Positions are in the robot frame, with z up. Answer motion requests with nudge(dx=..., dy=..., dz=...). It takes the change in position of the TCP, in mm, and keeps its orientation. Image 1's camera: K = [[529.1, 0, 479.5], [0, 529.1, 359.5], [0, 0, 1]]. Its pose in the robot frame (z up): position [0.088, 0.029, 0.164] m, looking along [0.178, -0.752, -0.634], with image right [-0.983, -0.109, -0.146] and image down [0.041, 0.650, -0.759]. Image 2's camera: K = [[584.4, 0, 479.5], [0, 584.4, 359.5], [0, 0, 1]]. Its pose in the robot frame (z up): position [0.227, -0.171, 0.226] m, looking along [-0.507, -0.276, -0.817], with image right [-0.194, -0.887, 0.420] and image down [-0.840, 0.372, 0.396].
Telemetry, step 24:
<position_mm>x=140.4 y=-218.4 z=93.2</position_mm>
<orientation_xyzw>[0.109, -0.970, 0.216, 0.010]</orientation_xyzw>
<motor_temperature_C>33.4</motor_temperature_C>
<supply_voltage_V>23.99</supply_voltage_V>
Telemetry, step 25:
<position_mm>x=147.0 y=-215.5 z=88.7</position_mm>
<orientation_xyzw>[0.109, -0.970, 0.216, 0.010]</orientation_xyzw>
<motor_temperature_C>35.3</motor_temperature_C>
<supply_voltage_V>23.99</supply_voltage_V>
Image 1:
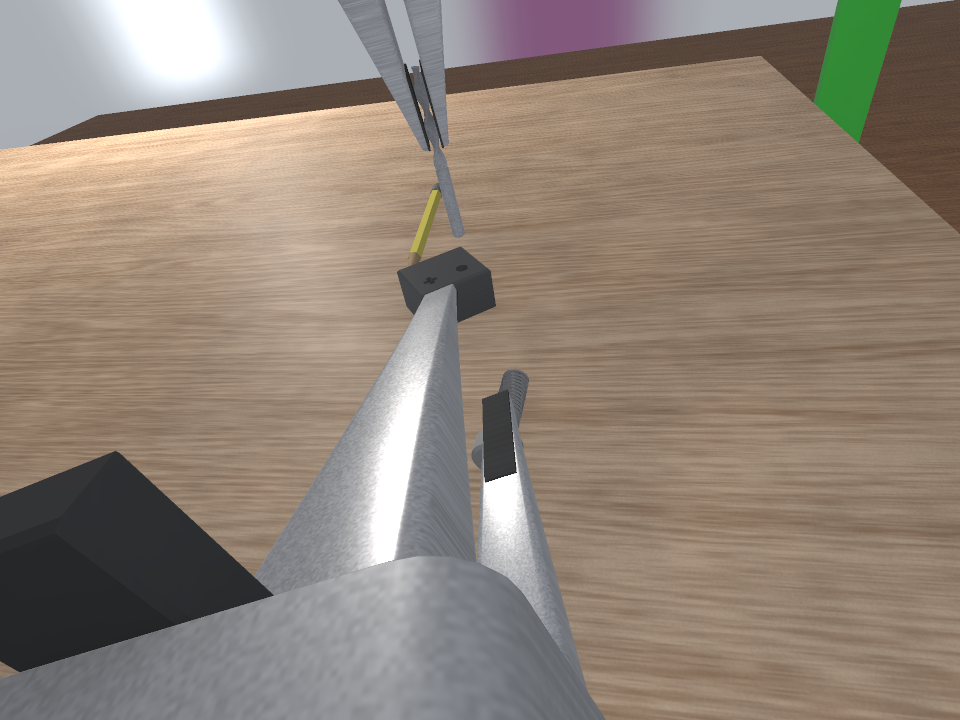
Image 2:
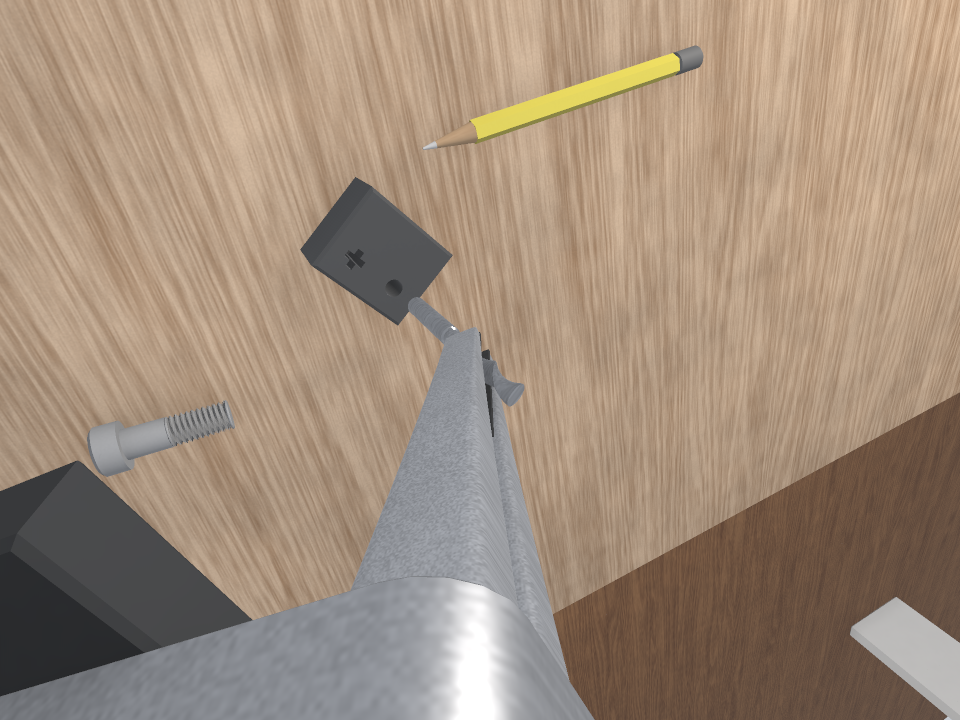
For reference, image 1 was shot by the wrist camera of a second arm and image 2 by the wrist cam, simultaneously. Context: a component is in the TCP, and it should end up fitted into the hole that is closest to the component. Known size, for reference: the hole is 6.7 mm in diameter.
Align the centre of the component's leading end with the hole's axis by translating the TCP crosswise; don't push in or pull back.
nudge(dx=1.5, dy=2.0, dz=0.0)
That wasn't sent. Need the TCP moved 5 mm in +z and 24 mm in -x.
nudge(dx=-24.0, dy=0.0, dz=5.0)
